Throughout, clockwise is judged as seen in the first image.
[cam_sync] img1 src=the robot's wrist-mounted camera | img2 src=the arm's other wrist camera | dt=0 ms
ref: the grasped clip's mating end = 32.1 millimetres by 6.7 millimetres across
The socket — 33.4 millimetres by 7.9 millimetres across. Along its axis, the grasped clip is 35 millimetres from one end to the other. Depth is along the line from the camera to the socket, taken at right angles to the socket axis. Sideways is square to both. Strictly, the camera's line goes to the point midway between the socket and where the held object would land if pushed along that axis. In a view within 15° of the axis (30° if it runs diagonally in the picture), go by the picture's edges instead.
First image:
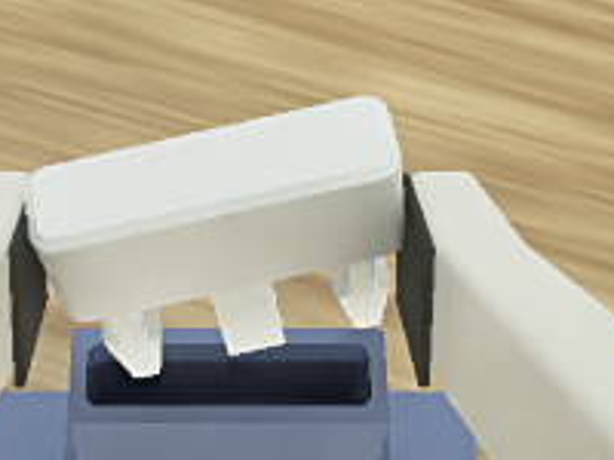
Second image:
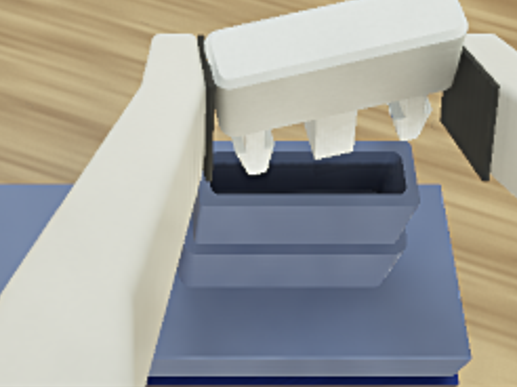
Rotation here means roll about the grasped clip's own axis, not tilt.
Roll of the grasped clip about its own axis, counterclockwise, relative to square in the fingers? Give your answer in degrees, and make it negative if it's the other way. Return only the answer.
10
